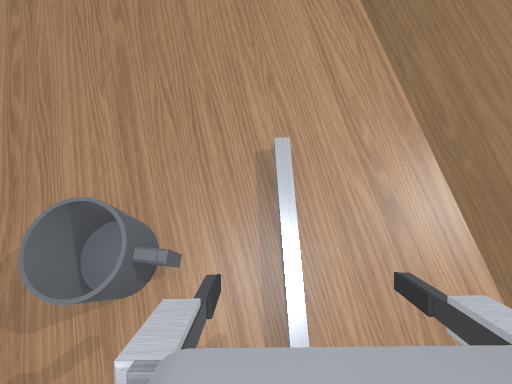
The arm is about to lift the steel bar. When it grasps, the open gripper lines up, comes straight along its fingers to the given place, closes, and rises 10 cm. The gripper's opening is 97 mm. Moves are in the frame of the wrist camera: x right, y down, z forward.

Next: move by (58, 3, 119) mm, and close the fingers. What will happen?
A finger hits the steel bar on the way in.

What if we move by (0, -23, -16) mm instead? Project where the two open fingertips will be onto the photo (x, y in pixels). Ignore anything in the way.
(217, 246) and (408, 244)

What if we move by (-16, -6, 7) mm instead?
(195, 267) and (360, 265)

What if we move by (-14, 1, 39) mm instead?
(207, 266) and (346, 264)

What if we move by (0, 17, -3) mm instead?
(220, 314) and (396, 312)

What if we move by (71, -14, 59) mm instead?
(322, 240) and (449, 238)

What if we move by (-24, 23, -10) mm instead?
(173, 331) and (356, 329)

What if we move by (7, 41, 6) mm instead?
(234, 348) and (400, 346)

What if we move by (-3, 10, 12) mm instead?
(218, 293) and (379, 291)
